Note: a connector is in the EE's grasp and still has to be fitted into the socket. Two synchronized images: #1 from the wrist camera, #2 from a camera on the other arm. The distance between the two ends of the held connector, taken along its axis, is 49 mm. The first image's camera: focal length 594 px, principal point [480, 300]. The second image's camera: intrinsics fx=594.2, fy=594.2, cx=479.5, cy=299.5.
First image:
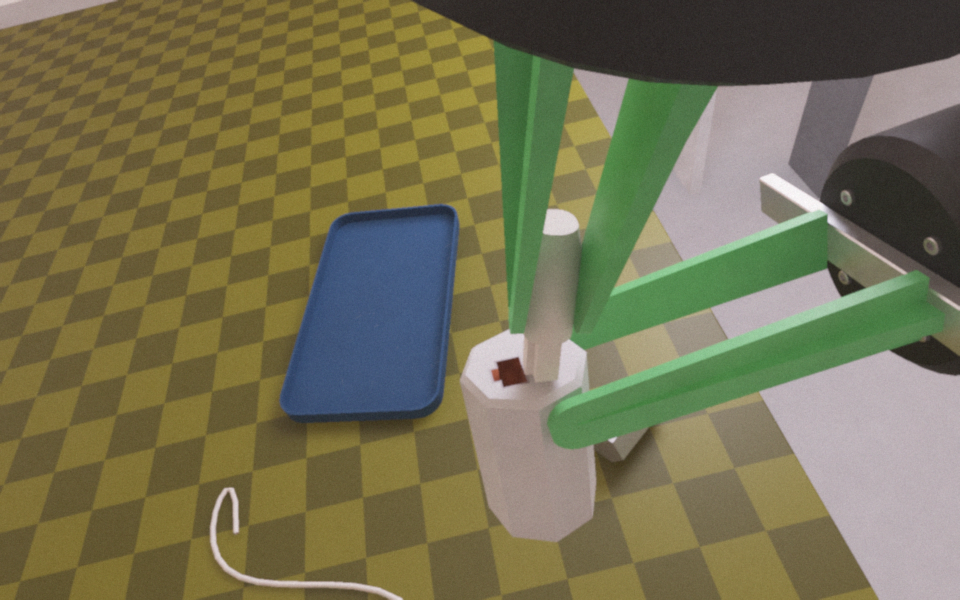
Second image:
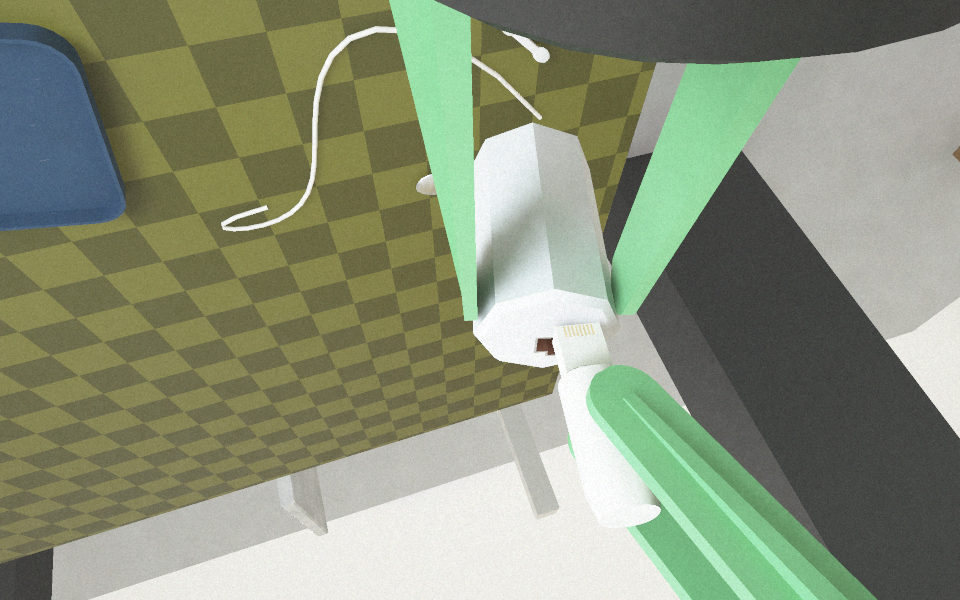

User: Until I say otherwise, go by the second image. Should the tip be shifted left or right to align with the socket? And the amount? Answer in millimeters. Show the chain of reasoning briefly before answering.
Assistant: Tip at [575, 331], socket at [559, 344]
Gap along the axis ≈ 1.5 mm
Pushed straight in, it lands at [574, 326]
Its miss has a component of 17.5 px right
Scale that way ≈ 3.77 px/mm
Offset = 17.5 / 3.77 = 4.6 mm
Final answer: 4.6 mm left
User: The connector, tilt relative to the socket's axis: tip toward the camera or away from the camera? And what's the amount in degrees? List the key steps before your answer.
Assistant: If it were straight, the connector would be seen about 60° from end-on
It's seen about 53° from end-on
Its back end leans 60 - 53 = 7° toward the camera, so its tip points away from the camera
Final answer: 7° away
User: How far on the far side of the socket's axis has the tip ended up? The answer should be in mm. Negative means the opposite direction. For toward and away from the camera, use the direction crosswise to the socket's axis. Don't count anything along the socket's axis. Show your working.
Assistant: The second image: tip at [575, 331], socket at [559, 344]
The first image: tip at [542, 367], socket at [511, 371]
Let g be the gap along the axis, d the offset away from the second image's camera, and s the offset to the right in the second image
s ≈ 4.6 mm
In the second image it looks -2.7 mm out along the axis: 0.88 g + 0.48 d - 0.01 s = -2.7
In the first image it looks 9.2 mm across the axis (right is positive): -0.96 d + 0.26 s = 9.2
Solving: g = 1.5 mm, d = -8.3 mm
Final answer: -8.3
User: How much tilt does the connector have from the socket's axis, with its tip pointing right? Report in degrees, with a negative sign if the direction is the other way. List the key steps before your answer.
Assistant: Tip at [575, 331]
30 mm back along its center line: [605, 434]
If it were straight, that would be at [591, 443]
The difference has a component of 15.0 px right
At about 4.42 px/mm, that's 15.0 / 4.42 = 3.4 mm
Its back end leans asin(3.4 / 30) = 7° that way, so its tip points left
Final answer: -7
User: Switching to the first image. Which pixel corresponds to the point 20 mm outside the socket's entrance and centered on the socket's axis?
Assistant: [502, 317]
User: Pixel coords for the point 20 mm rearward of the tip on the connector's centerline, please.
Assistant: [546, 314]
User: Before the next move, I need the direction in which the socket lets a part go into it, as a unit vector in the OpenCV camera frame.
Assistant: [0.16, 0.82, 0.54]
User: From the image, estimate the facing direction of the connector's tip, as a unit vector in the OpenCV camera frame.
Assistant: [0.00, 0.80, 0.61]
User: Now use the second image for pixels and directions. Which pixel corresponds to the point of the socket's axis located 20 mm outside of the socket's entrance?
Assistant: [567, 412]
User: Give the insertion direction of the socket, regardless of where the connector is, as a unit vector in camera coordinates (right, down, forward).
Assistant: [-0.04, -0.83, 0.56]
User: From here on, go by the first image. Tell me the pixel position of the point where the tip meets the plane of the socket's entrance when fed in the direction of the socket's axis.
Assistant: [542, 371]
